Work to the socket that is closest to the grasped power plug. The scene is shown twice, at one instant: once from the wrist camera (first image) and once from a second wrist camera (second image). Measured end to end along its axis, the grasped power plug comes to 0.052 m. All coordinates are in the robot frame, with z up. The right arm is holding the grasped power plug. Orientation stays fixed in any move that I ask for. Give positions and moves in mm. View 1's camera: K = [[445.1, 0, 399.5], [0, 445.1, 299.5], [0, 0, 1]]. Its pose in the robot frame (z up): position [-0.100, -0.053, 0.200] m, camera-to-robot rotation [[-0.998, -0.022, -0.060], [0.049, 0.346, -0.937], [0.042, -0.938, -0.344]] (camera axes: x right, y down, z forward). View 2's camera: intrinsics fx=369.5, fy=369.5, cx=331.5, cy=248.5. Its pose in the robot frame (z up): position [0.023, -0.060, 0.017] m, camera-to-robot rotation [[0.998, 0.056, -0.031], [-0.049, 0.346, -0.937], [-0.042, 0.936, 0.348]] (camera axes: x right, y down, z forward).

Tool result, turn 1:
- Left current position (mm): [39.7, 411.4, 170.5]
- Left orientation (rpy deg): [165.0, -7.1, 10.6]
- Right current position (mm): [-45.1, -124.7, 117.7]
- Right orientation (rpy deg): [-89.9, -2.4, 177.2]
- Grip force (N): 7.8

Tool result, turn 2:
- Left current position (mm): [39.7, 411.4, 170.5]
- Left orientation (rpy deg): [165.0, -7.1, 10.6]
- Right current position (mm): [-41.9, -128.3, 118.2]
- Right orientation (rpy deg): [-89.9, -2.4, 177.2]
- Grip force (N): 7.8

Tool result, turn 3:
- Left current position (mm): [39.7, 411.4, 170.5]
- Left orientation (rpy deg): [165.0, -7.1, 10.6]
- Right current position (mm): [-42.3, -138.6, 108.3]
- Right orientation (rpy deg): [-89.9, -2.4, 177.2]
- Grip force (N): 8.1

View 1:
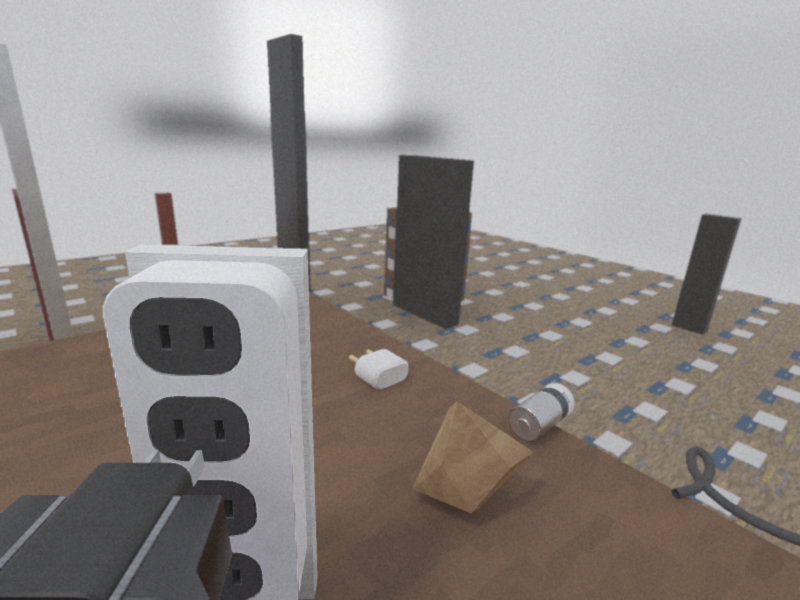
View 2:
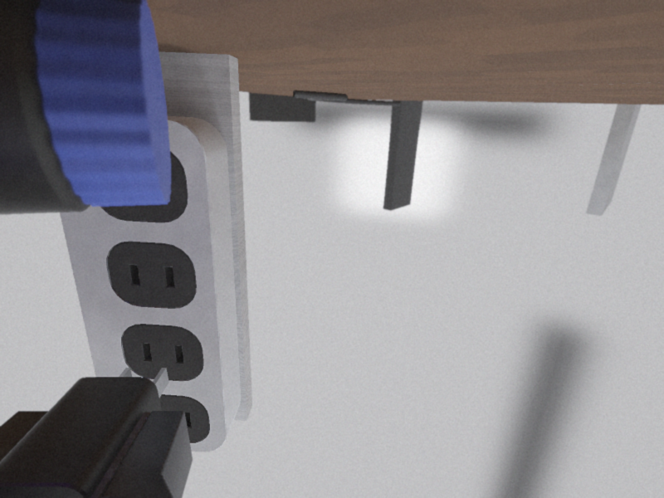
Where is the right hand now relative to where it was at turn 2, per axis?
[-0.4, -10.3, -9.9]
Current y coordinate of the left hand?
411.4
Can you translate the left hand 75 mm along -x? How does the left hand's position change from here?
[-75.0, 0.0, 0.0]
